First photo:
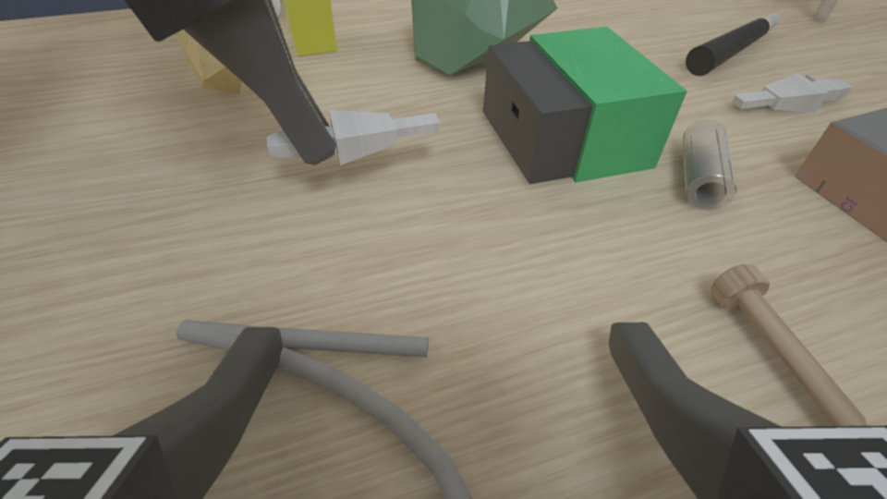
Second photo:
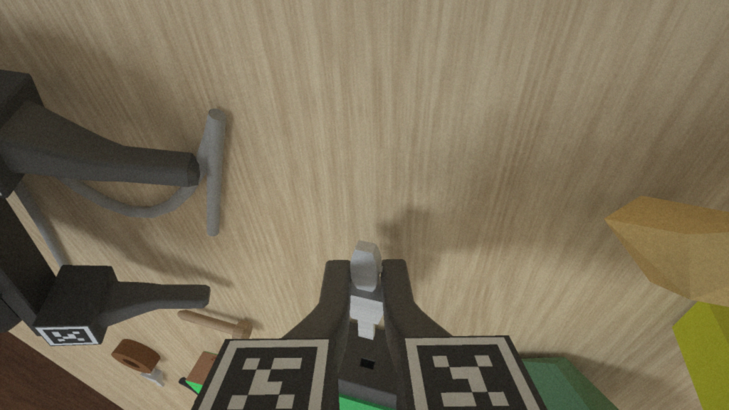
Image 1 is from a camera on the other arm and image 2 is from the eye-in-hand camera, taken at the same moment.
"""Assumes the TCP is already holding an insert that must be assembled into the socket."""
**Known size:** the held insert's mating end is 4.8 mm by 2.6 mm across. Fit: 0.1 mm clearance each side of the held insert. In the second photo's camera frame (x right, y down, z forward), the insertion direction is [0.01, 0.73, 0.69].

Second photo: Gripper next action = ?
It's lined up and straight, so guide it straight in.

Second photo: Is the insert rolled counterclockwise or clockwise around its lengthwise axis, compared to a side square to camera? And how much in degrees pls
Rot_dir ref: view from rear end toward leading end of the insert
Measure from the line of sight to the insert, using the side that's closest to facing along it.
16 degrees clockwise

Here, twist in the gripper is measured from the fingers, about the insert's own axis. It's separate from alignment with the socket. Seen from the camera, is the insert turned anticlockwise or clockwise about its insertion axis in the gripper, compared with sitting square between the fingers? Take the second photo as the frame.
Clockwise
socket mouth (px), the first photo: (514, 111)
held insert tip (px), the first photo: (437, 122)
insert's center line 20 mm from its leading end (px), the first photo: (362, 133)
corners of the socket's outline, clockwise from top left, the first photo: (512, 101), (519, 111), (517, 120), (510, 110)
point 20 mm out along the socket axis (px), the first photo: (444, 121)
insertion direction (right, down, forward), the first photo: [0.96, -0.19, 0.21]
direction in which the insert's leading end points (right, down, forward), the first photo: [0.96, -0.19, 0.21]
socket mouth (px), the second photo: (367, 363)
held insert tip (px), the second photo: (366, 334)
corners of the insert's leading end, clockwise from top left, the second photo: (360, 328), (375, 332), (373, 340), (358, 336)
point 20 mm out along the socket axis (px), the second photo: (366, 337)
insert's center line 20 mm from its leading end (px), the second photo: (366, 300)
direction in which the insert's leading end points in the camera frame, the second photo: [0.01, 0.73, 0.69]
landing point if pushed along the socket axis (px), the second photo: (367, 363)
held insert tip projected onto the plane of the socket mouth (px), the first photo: (514, 111)
